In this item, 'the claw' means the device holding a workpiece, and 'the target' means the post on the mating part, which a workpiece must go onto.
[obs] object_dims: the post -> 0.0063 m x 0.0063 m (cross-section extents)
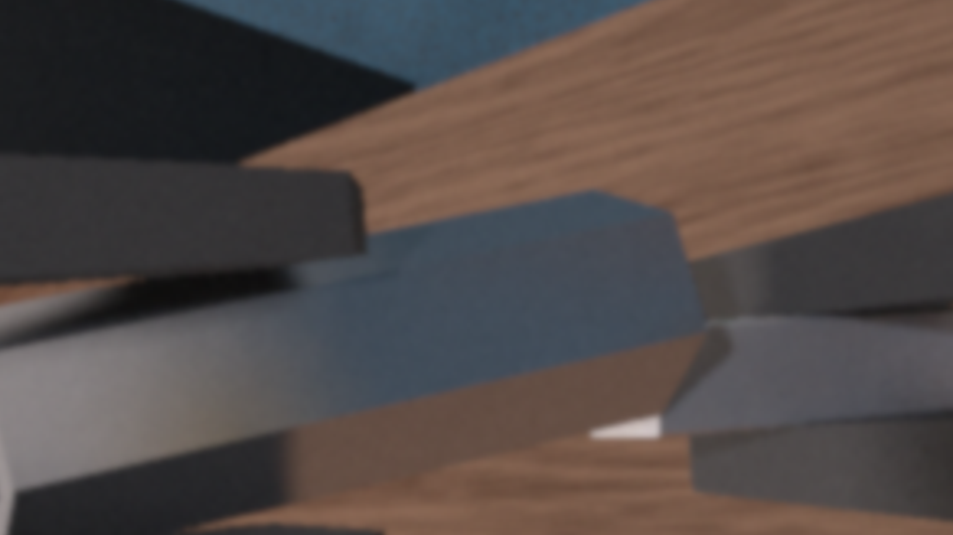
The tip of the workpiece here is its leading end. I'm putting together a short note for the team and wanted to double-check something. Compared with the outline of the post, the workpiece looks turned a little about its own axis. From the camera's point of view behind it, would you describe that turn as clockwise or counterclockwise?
Counterclockwise
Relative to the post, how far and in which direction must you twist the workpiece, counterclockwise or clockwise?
Twist it 12.4° clockwise.
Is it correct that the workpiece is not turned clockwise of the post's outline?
Yes
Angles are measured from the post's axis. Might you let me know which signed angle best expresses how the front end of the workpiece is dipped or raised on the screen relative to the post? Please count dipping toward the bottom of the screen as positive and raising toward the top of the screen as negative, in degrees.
-7.9°
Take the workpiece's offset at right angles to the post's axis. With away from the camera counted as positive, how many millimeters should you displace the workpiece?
2.3 mm
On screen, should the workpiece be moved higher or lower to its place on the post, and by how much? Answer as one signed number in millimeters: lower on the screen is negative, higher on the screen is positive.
-4.5 mm
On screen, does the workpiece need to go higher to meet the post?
No
